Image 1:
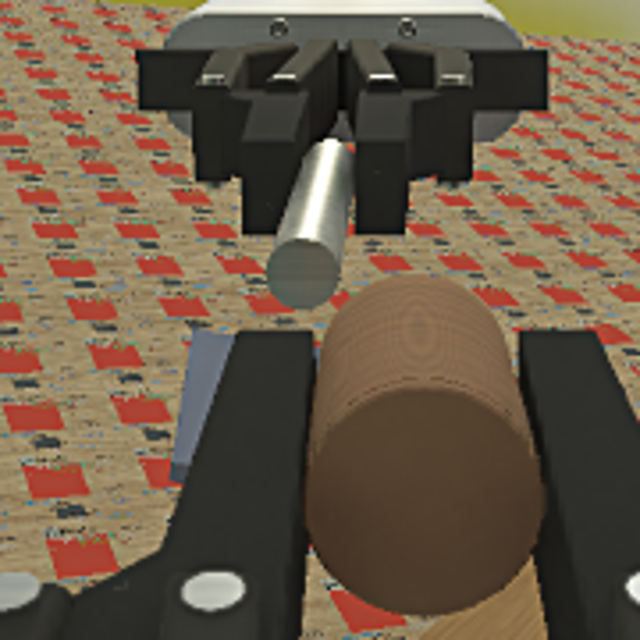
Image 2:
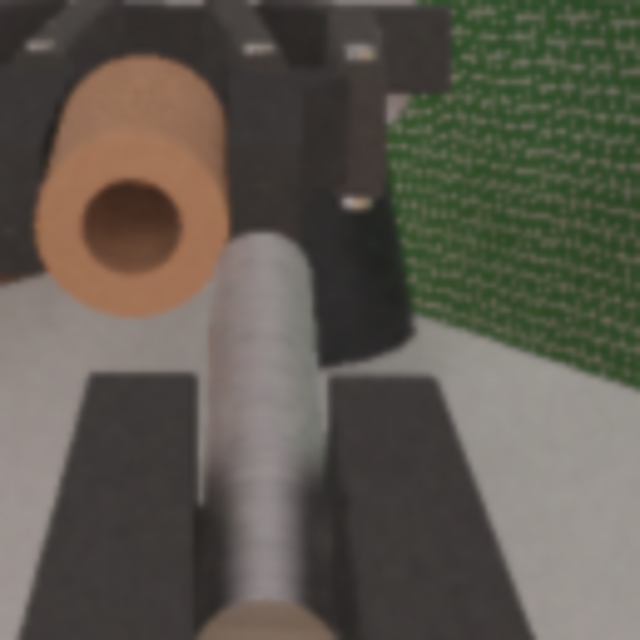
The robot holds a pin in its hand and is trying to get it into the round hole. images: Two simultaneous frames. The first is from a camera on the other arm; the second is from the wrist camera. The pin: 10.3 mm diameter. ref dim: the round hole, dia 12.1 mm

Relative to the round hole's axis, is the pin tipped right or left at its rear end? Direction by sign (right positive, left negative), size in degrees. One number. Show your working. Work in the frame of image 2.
Leading end at x=261, y=278
50 mm back along its center line: x=264, y=517
If it were straight, that would be at x=275, y=517
The difference has a component of 11.2 px left
At about 12.7 px/mm, that's 11.2 / 12.7 = 0.9 mm
Its rear end leans asin(0.9 / 50) = 1° that way, so its leading end points right
Answer: -1

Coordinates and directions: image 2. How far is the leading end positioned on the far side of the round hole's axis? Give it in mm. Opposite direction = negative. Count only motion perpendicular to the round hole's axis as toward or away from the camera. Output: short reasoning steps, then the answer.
Image 2: leading end at x=261, y=278, round hole at x=131, y=227
Image 1: leading end at x=302, y=274, round hole at x=414, y=366
Let g be the gap along the axis, d the offset away from image 2's camera, and s the offset to the right in image 2
s ≈ 14.6 mm
In image 2 it looks 3.6 mm out along the axis: 0.35 g + 0.93 d - 0.09 s = 3.6
In image 1 it looks 13.4 mm out along the axis: 0.35 g - 0.94 d + 0.04 s = 13.4
Solving: g = 25.3 mm, d = -4.2 mm
Answer: -4.2

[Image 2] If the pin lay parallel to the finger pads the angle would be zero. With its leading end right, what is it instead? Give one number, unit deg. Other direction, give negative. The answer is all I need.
1
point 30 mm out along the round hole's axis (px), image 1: x=408, y=290
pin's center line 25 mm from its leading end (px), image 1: x=314, y=228
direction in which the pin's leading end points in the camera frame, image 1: [-0.02, 0.12, -0.99]
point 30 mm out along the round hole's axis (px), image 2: x=118, y=329
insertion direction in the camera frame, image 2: [0.02, -0.22, 0.98]
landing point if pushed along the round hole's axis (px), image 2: x=256, y=198
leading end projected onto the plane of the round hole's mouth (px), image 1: x=290, y=335
